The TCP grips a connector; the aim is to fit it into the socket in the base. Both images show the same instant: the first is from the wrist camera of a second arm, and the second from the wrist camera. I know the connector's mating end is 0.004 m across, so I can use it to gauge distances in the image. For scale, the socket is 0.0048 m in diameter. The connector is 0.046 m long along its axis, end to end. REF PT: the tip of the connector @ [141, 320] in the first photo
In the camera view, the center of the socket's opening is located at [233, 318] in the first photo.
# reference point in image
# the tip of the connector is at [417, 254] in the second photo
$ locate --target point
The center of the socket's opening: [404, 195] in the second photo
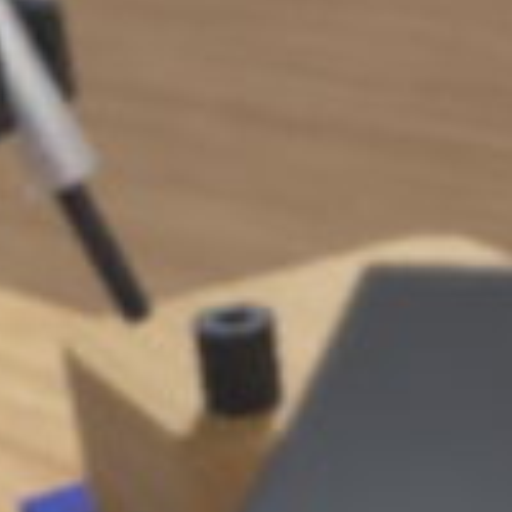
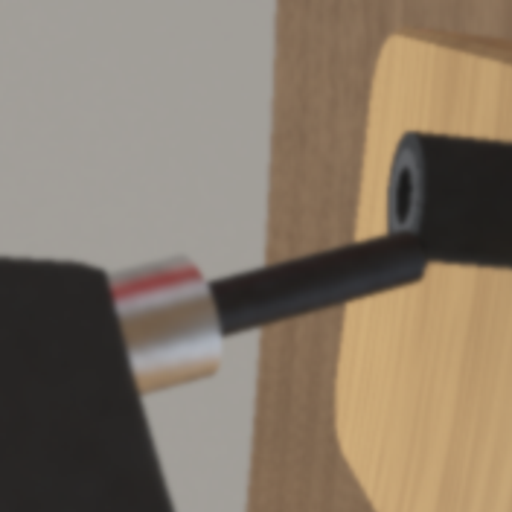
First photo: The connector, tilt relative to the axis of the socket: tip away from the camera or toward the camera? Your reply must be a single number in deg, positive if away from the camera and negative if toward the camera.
-8

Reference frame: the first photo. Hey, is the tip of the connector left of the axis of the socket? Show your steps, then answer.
Tip at [141, 320], socket at [233, 318]
Gap along the axis ≈ 1.7 mm
Pushed straight in, it lands at [143, 334]
Its miss has a component of 91.1 px left
Scale that way ≈ 8.22 px/mm
Offset = 91.1 / 8.22 = 11.1 mm
Final answer: Yes

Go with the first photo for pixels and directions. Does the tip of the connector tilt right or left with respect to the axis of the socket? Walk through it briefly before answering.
Tip at [141, 320]
20 mm back along its center line: [55, 165]
If it were straight, that would be at [114, 152]
The difference has a component of 61.9 px left
At about 8.82 px/mm, that's 61.9 / 8.82 = 7.0 mm
Its rear end leans asin(7.0 / 20) = 20° that way, so its tip points right
Final answer: Right
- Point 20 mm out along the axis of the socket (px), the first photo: [212, 152]
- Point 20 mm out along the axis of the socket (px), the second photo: [159, 174]
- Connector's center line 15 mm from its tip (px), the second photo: [234, 304]
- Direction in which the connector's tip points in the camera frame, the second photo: [0.96, -0.25, 0.14]
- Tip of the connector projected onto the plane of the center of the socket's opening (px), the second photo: [439, 256]
